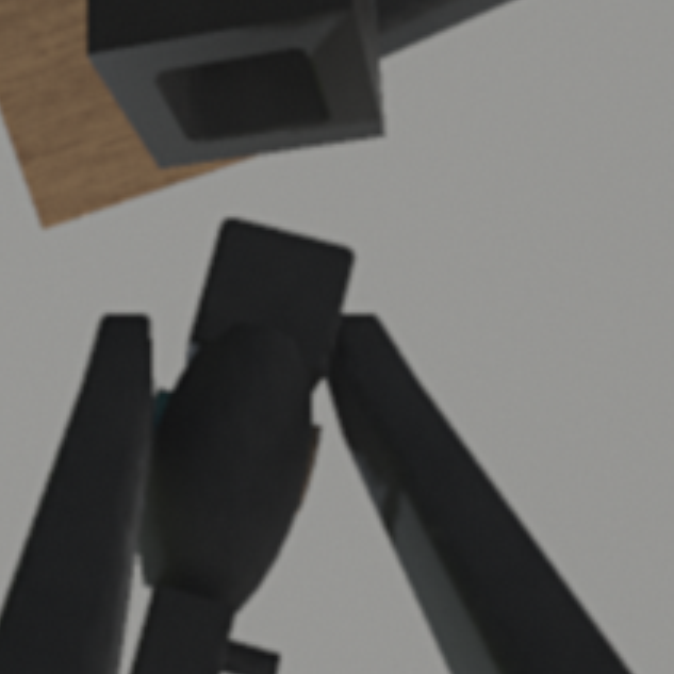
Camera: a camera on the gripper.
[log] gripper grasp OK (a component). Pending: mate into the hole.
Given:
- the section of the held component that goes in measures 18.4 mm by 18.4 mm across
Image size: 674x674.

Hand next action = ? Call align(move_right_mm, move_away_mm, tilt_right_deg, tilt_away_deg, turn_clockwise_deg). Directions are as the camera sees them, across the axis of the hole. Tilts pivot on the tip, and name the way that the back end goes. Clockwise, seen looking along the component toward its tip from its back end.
align(-4.2, -17.3, 16, -4, -18)
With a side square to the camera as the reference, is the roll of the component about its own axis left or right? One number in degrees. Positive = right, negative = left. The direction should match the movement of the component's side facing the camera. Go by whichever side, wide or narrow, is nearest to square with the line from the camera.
1.7
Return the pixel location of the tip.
(283, 251)
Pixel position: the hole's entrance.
(245, 98)
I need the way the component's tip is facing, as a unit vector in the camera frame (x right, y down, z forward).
[0.27, -0.94, 0.21]
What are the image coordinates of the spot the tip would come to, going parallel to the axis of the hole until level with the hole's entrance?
(278, 158)
